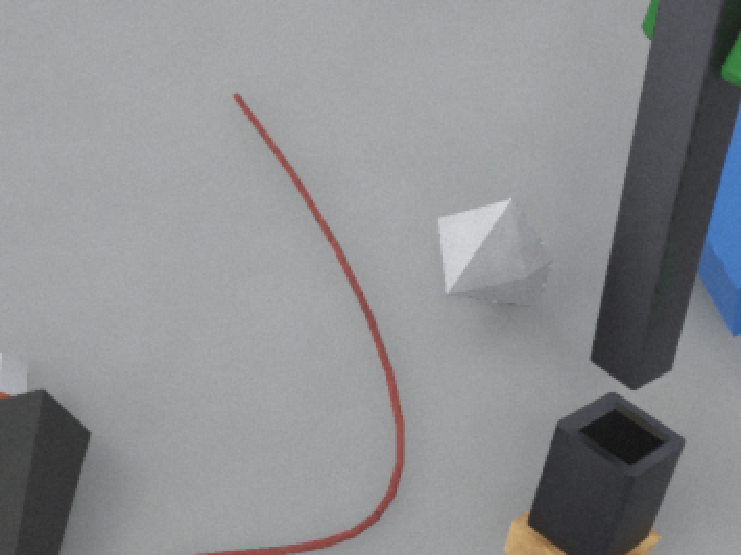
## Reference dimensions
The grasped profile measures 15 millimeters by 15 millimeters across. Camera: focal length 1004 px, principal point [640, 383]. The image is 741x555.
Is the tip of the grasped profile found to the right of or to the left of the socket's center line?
Left

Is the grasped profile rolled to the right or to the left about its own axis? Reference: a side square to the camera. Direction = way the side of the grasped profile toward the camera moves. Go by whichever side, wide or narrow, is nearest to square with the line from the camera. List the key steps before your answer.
Across its tip, its midline runs from [608, 348] to [654, 380]
Square to the camera, that would run from [600, 357] to [661, 371]
So it's rolled about 35° to the left
=> Left

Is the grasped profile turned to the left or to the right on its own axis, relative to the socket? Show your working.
Across its tip, its midline runs from [608, 348] to [654, 380]
Matched to the socket, that would run from [606, 349] to [655, 379]
So it's rolled about 5° to the left
=> Left

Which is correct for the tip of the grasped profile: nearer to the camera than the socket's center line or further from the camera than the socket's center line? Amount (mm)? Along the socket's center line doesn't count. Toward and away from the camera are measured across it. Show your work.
Tip at [631, 364], socket at [622, 432]
Gap along the axis ≈ 13.8 mm
Pushed straight in, it lands at [615, 408]
Its miss has a component of 19.6 px further from the camera
Scale that way ≈ 2.3 px/mm
Offset = 19.6 / 2.3 = 8.5 mm
=> 8.5 mm further

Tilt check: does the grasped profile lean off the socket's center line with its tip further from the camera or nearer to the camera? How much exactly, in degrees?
5° further

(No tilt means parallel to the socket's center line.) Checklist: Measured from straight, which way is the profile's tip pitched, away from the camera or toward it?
The tip is pitched 5° away from the camera.

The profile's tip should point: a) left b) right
a
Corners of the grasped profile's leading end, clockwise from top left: [587, 359], [628, 338], [673, 369], [633, 391]
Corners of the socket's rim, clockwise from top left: [578, 426], [616, 404], [665, 437], [629, 461]
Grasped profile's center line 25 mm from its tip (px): [650, 277]
